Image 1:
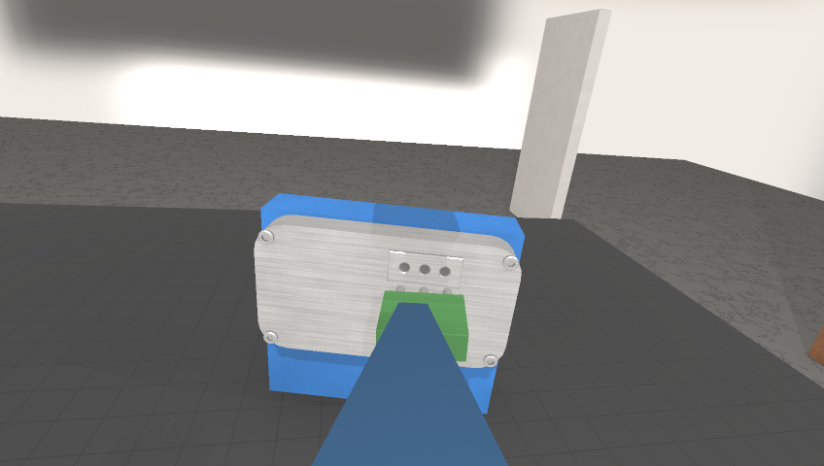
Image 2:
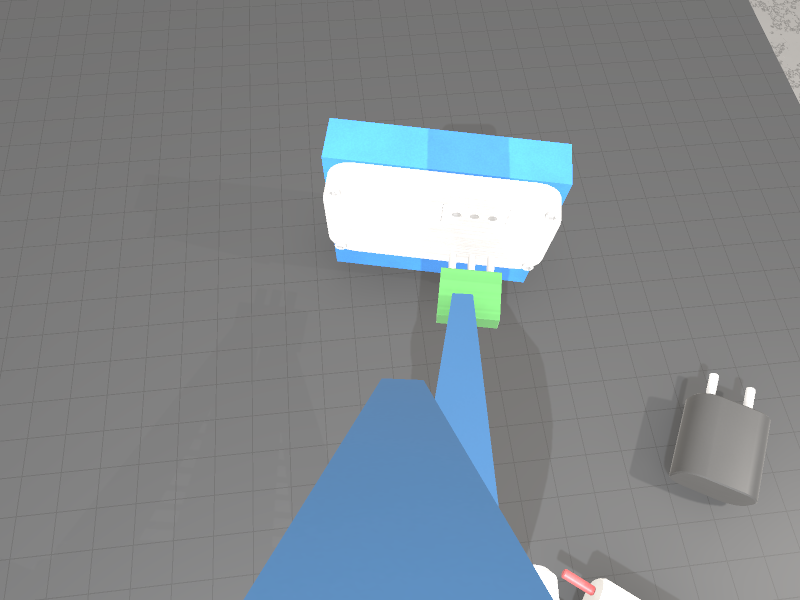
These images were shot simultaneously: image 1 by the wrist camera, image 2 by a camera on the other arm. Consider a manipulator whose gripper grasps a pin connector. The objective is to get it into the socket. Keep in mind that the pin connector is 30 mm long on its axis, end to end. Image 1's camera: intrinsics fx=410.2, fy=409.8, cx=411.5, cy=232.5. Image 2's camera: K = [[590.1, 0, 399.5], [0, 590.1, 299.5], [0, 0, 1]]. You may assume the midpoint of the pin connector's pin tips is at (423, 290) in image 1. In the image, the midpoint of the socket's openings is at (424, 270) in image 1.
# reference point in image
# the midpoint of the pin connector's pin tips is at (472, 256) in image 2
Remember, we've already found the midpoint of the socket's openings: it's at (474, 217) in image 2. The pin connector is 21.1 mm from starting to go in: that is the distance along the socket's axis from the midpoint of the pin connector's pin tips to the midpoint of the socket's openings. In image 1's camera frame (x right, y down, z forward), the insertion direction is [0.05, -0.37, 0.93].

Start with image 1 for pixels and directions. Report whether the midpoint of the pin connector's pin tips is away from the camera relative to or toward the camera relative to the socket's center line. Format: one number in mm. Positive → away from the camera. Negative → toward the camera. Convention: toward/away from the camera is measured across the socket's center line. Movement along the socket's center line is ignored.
-3.0
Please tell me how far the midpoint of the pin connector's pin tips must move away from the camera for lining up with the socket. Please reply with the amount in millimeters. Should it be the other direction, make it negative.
3.0
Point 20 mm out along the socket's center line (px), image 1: (423, 296)
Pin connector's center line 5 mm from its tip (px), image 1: (423, 298)
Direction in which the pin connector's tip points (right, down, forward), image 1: [0.05, -0.37, 0.93]
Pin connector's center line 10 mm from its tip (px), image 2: (470, 277)
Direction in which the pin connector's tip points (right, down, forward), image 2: [0.11, -0.91, 0.41]
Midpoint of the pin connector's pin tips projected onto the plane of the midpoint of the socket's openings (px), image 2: (475, 213)
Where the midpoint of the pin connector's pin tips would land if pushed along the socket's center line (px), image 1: (425, 263)
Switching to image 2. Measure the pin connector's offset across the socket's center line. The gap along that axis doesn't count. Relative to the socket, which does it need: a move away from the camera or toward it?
away
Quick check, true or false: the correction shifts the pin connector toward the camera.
False
